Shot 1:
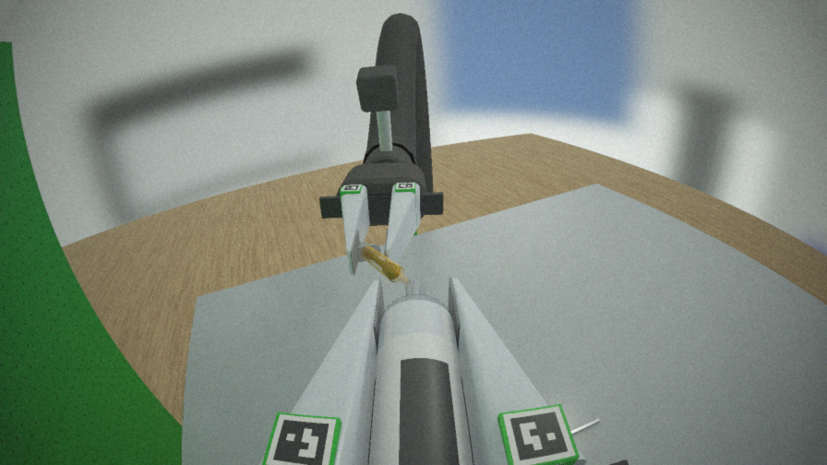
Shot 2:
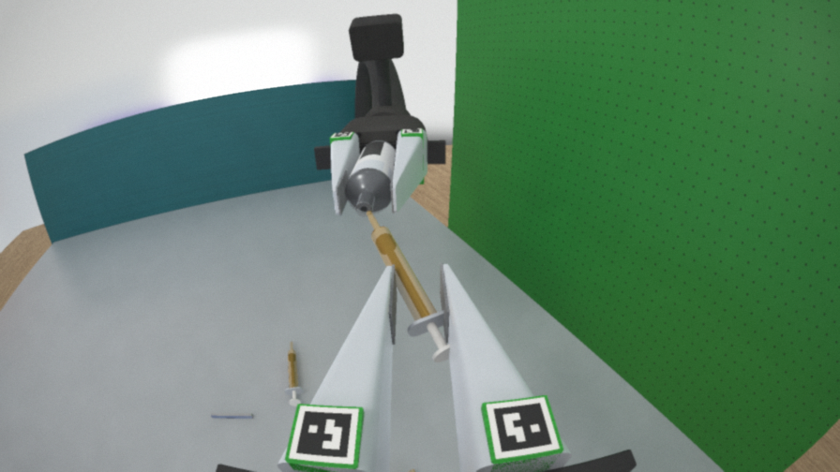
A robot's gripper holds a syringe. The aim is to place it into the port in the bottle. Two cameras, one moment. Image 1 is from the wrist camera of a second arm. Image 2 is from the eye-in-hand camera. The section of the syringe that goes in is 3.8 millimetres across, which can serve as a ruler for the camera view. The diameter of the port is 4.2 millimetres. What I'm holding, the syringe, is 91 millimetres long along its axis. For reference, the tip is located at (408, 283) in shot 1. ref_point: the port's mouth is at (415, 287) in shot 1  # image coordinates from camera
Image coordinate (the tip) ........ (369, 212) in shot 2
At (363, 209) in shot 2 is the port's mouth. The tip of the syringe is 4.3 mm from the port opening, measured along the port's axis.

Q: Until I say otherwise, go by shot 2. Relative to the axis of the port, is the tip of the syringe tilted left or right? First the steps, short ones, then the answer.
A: Tip at (369, 212)
50 mm back along its center line: (405, 280)
If it were straight, that would be at (356, 264)
The difference has a component of 53.0 px right
At about 2.28 px/mm, that's 53.0 / 2.28 = 23.2 mm
Its tail end leans asin(23.2 / 50) = 28° that way, so its tip points left
Answer: Left
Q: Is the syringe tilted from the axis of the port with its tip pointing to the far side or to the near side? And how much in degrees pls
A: Near side, 8°
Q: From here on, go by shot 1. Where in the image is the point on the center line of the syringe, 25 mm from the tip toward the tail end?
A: (391, 270)
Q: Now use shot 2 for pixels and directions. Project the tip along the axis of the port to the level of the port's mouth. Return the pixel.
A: (369, 209)
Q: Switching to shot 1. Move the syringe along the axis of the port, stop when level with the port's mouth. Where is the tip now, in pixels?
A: (408, 288)
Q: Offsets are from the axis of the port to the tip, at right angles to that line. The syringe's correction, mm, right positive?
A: 3.4 mm
